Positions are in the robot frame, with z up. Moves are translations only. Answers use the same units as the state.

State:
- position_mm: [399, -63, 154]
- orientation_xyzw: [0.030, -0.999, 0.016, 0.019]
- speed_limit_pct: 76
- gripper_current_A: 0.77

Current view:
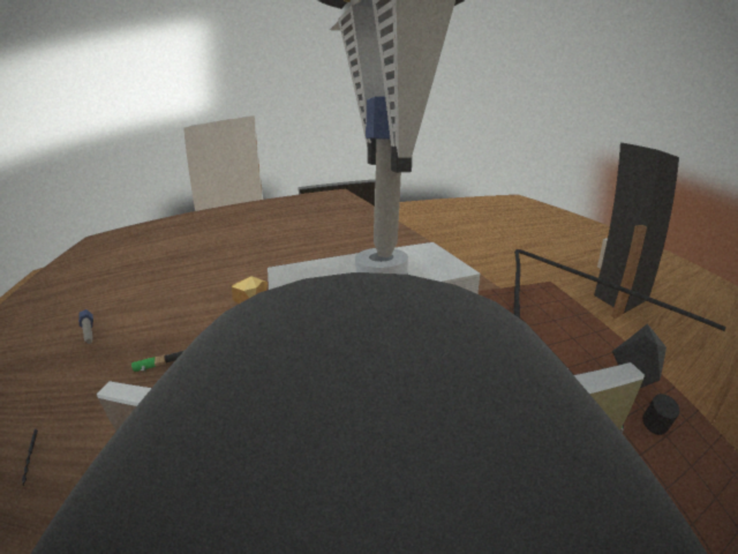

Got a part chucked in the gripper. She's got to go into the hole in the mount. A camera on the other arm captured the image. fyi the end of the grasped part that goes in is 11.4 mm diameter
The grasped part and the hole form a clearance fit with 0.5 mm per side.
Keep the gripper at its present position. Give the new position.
[399, -63, 154]

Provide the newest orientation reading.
[0.030, -0.999, 0.016, 0.019]
